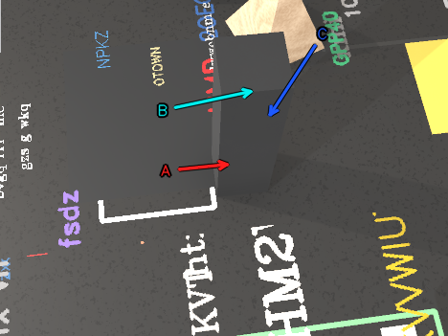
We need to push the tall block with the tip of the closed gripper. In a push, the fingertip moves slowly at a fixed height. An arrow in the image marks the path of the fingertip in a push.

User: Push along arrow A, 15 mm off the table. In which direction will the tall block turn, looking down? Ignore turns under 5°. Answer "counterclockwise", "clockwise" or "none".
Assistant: none
